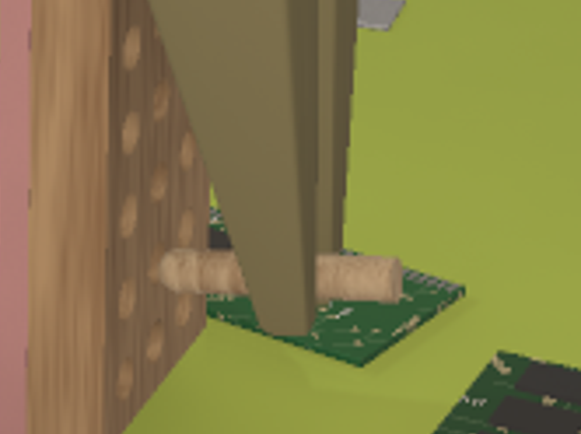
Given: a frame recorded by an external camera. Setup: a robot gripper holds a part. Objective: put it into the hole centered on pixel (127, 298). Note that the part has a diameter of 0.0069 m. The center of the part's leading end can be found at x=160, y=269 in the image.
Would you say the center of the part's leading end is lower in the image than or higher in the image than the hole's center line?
Higher
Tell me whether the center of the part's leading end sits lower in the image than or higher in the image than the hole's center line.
Higher
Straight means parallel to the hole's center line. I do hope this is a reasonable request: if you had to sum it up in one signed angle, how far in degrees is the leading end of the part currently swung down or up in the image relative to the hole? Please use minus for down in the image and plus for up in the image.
-8°
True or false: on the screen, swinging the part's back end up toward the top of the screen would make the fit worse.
True
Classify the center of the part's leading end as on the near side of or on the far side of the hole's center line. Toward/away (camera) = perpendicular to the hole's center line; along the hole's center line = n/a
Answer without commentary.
Far side
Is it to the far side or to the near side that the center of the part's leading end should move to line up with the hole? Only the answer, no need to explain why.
Near side
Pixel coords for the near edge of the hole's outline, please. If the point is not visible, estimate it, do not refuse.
x=120, y=296
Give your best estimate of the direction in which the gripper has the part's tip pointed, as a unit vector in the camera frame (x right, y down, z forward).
[-0.90, 0.03, 0.44]
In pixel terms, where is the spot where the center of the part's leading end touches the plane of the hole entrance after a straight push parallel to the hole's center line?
x=139, y=265
